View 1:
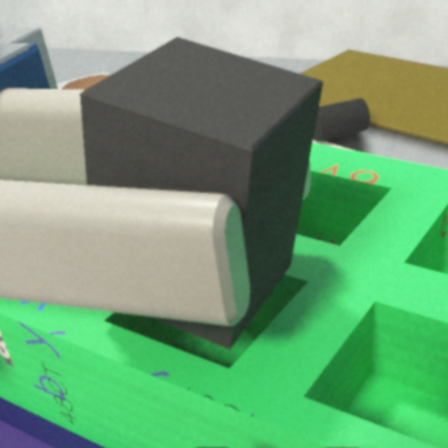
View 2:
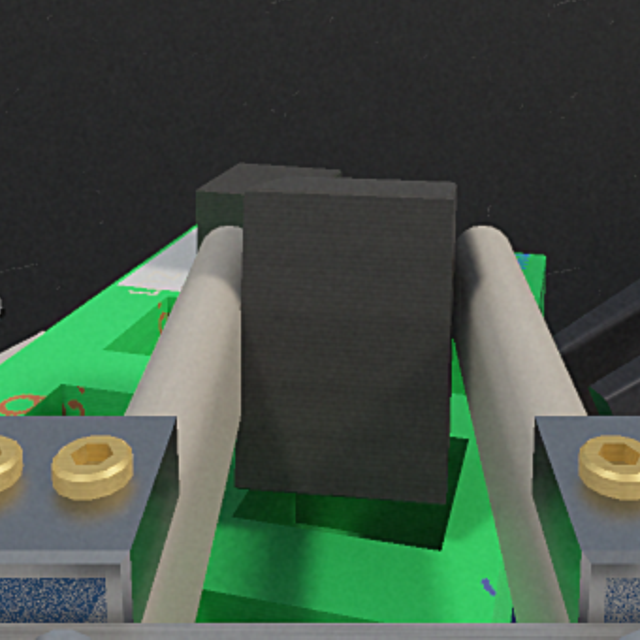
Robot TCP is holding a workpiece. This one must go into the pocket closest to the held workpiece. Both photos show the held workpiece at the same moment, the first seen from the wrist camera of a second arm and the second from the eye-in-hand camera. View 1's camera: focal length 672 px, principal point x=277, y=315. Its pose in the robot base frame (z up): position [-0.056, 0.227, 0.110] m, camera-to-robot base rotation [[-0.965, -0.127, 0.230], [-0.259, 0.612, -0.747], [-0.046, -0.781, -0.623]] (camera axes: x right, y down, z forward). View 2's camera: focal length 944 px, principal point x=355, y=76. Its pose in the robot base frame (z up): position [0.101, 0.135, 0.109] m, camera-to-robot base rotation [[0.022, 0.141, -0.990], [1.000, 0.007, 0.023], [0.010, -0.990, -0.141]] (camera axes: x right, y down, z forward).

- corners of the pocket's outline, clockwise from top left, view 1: x=103, y=321, x=192, y=246, x=308, y=281, x=229, y=368
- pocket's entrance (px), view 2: x=359, y=475
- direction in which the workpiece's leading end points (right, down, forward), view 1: [-0.12, 0.73, 0.67]
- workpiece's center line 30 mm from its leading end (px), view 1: x=207, y=124

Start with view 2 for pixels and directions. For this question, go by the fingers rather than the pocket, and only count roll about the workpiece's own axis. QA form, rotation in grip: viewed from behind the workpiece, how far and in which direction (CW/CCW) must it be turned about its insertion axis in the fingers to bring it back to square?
7° CCW

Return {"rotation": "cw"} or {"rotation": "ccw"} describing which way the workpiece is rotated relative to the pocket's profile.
{"rotation": "ccw"}
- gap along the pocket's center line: 3 mm

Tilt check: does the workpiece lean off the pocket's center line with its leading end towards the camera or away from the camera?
towards

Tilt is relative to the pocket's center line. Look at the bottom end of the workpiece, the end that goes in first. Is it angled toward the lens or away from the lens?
toward
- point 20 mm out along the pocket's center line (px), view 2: x=360, y=333
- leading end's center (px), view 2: x=351, y=460
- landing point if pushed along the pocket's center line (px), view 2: x=351, y=483
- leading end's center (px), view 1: x=198, y=280
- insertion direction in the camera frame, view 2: [-0.01, 0.99, 0.14]
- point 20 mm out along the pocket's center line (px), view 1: x=194, y=201
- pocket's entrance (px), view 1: x=208, y=300

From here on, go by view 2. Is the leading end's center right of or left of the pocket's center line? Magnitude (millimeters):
left, 1 mm
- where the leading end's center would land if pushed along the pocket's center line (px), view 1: x=200, y=295
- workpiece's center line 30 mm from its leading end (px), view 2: x=358, y=230

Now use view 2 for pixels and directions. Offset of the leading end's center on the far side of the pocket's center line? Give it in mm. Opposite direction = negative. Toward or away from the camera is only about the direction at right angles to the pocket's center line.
-2

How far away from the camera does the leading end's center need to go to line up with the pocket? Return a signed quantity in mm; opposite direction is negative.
2

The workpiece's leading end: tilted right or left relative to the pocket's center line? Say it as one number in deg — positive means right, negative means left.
-1

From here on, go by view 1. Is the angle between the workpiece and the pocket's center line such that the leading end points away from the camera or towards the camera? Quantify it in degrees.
away, 6 degrees

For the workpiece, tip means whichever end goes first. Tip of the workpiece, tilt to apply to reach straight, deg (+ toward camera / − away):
6°
